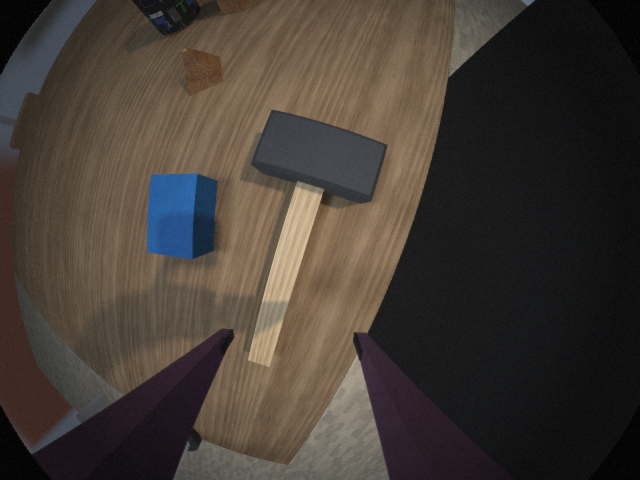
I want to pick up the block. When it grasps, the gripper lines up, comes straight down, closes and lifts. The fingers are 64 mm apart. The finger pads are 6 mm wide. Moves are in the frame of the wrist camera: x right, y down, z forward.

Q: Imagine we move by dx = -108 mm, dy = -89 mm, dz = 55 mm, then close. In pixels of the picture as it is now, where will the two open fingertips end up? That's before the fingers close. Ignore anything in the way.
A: (152, 198) and (209, 194)

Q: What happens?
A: It's held firmly, and lifts cleanly.

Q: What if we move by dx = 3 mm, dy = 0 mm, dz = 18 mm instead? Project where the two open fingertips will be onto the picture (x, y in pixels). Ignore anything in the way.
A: (249, 322) and (354, 324)

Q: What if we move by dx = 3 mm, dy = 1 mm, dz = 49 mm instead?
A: (261, 309) and (347, 310)

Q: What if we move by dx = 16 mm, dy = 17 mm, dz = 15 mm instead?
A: (269, 350) and (373, 349)

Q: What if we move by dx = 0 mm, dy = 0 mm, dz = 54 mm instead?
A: (259, 305) and (343, 307)

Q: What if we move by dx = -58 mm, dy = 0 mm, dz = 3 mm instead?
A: (156, 318) and (247, 331)

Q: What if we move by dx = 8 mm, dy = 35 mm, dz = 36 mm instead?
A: (267, 358) and (355, 358)

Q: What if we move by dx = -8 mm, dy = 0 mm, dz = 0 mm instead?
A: (220, 331) and (337, 336)

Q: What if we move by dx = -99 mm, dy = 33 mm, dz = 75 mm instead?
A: (176, 322) and (232, 330)
